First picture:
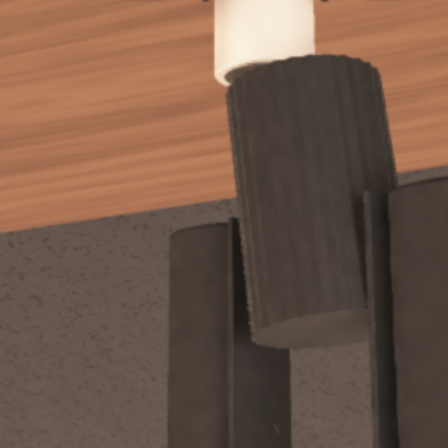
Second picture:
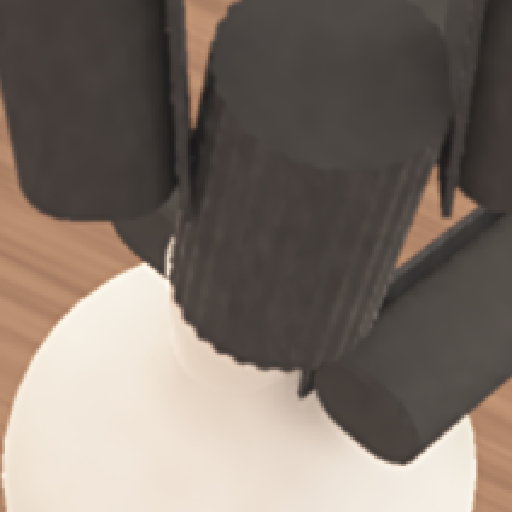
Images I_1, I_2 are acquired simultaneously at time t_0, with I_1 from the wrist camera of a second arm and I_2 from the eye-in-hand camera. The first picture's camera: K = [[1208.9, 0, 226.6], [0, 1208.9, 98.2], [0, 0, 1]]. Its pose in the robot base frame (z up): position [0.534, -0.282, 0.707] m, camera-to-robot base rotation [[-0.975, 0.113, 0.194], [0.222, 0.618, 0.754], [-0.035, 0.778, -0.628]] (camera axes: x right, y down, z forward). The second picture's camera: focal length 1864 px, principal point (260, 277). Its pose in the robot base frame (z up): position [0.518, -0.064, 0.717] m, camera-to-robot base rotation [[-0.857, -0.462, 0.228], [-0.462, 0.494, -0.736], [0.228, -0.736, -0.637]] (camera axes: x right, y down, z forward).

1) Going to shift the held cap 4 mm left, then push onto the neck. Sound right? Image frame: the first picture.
No. Swing the held cap's back end 6° left and 6° to the far side, pivoting on its leading end. Then make that move, and guide it straight on.
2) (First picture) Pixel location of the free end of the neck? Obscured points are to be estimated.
(265, 77)
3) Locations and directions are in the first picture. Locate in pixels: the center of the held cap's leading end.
(303, 87)
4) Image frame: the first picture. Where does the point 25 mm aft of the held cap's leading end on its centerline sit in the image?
(332, 303)
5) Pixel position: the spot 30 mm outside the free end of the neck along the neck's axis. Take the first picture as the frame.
(268, 343)
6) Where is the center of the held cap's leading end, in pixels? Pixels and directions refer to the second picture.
(275, 278)
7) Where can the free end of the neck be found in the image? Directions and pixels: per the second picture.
(235, 259)
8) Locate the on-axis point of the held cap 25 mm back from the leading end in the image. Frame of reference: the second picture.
(328, 92)
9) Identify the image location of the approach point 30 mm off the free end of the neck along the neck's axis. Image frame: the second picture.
(229, 32)
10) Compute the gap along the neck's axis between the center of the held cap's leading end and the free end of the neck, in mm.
1 mm
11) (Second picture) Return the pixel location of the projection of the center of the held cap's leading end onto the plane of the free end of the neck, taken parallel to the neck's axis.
(275, 287)
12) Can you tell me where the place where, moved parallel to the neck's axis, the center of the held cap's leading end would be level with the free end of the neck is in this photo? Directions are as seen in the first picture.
(302, 75)
